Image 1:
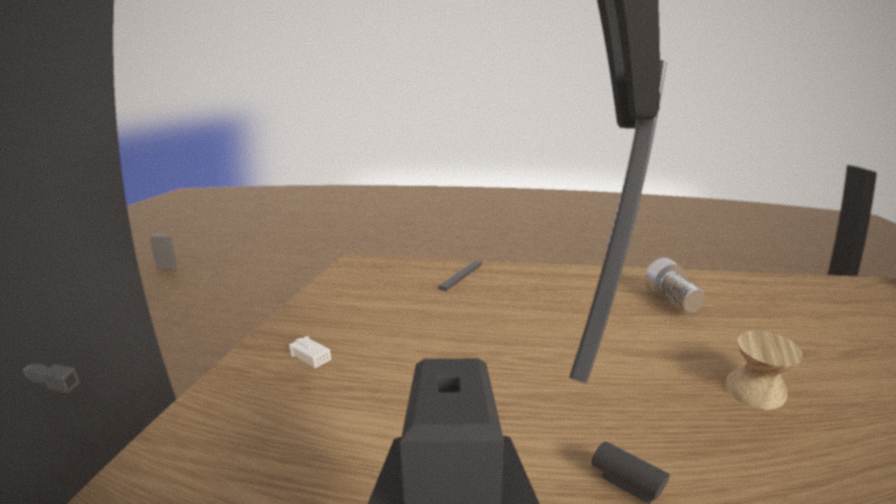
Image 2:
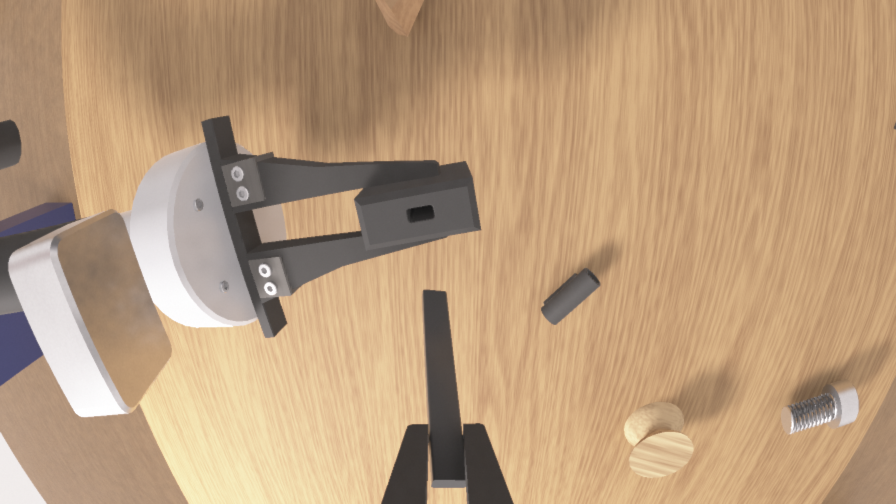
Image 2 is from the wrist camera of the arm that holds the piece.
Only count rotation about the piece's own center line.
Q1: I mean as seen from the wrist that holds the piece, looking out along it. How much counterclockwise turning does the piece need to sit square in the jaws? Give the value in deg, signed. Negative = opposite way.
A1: 10

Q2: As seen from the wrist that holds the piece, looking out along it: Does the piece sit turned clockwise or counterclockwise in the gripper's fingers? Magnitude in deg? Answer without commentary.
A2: Clockwise, 10 degrees
